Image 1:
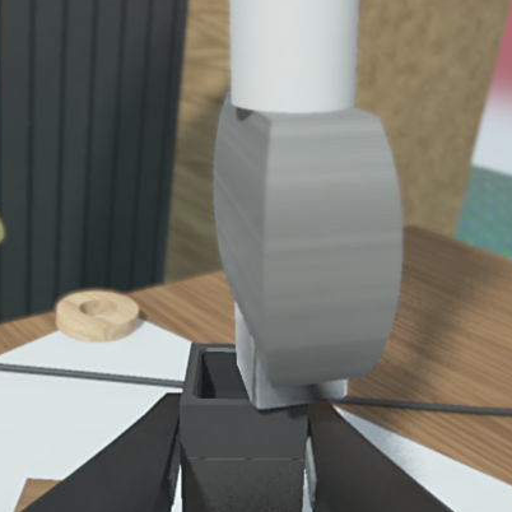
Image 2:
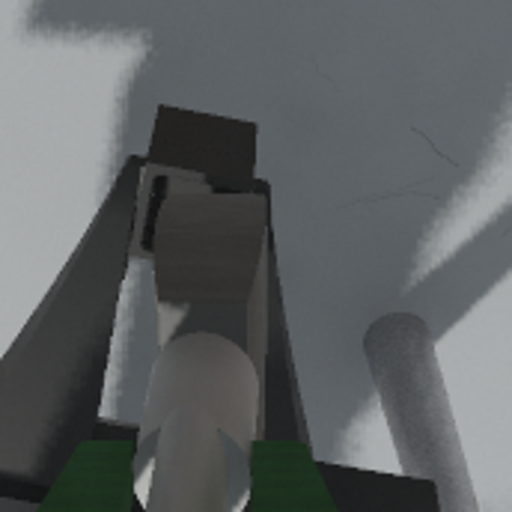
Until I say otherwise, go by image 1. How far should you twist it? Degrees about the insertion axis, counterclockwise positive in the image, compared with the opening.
-12
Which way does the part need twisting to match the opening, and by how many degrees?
Clockwise, 12°
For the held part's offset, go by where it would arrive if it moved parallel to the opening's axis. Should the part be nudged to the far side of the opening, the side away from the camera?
Yes
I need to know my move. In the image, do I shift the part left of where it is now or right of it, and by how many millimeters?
Left of it, 7 mm
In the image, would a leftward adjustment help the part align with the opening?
Yes
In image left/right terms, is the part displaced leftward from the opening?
No
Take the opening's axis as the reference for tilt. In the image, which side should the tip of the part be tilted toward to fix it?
Left
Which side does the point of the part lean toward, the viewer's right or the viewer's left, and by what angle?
The viewer's right, 2°
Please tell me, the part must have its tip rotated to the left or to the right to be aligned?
To the left.
